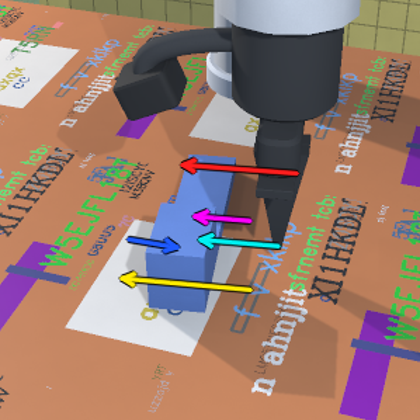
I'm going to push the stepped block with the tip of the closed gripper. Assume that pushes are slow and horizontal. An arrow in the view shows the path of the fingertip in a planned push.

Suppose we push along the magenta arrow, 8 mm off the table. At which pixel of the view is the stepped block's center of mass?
[190, 235]

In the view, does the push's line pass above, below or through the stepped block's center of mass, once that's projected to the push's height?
Above it

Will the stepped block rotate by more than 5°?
Yes
